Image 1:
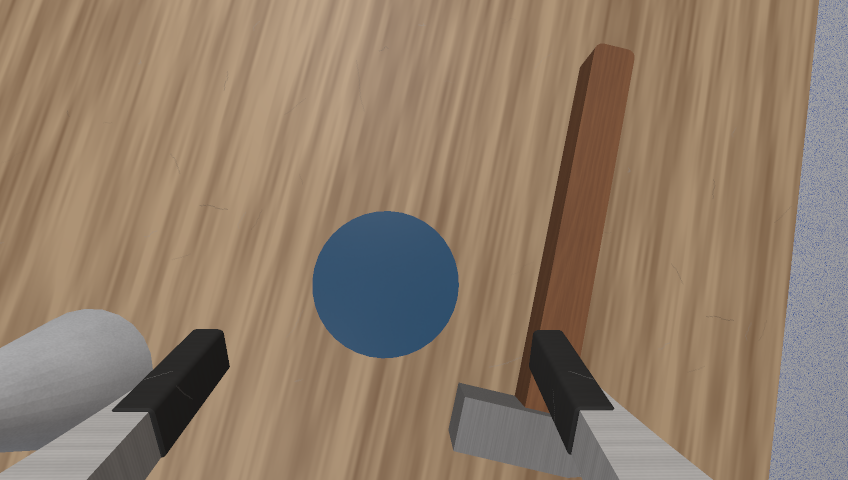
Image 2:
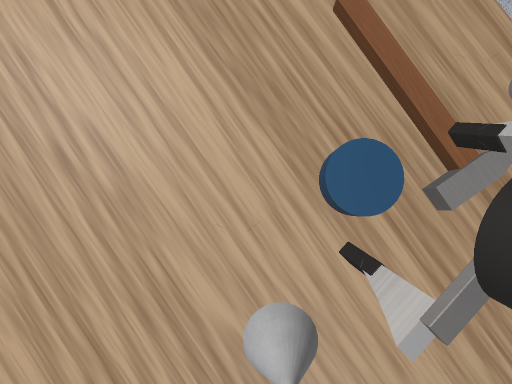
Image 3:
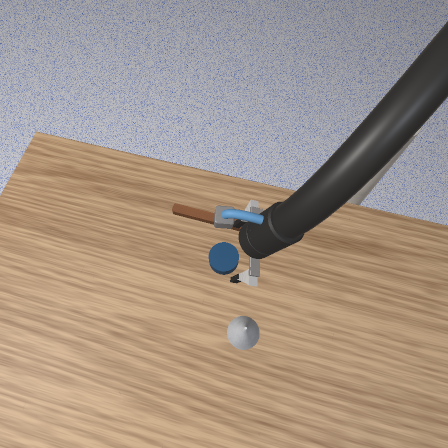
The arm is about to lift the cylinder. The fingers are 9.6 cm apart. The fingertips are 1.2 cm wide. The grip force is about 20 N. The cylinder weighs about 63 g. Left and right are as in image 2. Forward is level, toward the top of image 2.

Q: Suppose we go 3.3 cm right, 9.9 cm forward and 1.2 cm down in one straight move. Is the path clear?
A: Yes
